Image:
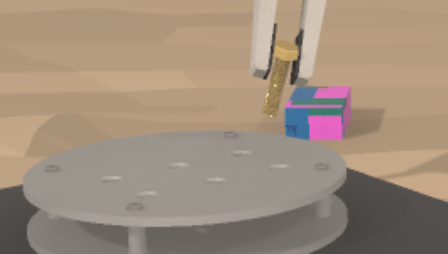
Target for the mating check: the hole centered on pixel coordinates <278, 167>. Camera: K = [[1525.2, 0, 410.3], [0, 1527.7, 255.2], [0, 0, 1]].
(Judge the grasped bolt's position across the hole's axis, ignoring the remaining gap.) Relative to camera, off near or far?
Far
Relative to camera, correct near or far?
Near
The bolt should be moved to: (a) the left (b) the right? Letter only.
b
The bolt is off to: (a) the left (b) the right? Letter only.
a
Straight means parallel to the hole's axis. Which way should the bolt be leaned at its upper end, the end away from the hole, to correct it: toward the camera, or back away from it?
Back away from it
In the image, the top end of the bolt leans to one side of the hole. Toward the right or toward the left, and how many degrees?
Toward the right, 15°
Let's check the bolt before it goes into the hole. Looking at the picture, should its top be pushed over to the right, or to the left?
Left
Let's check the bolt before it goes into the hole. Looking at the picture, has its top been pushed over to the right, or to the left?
Right
